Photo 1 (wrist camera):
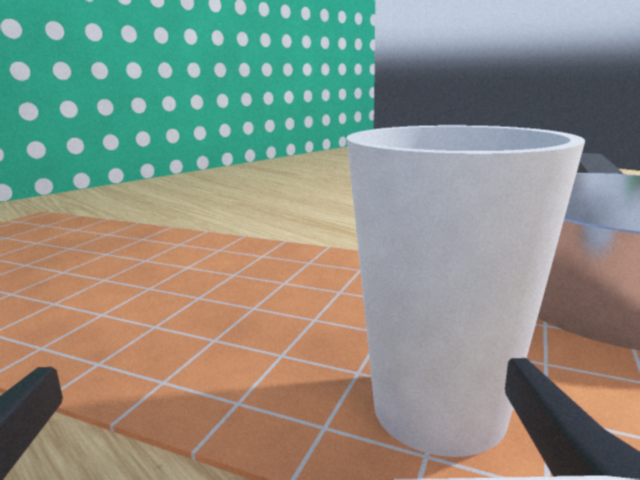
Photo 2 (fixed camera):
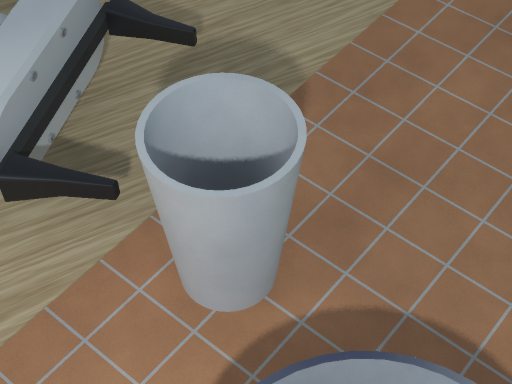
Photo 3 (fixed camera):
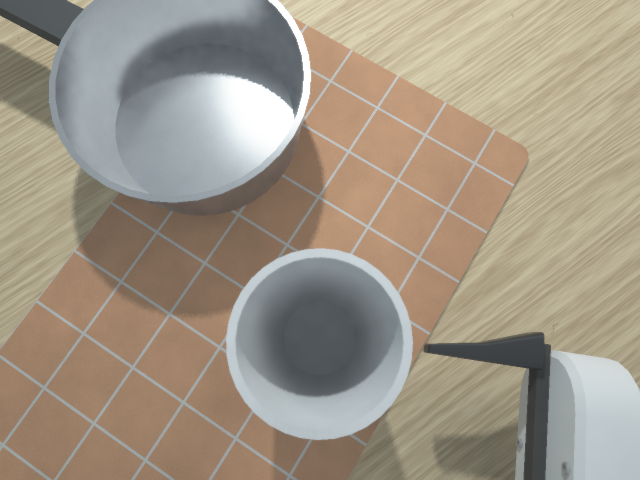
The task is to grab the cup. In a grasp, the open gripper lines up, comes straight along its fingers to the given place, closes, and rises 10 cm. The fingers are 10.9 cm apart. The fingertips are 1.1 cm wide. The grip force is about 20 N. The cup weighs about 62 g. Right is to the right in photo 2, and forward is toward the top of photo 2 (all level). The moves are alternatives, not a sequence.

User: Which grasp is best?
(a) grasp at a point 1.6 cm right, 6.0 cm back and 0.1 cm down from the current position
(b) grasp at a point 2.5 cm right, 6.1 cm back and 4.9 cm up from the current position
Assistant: (b)
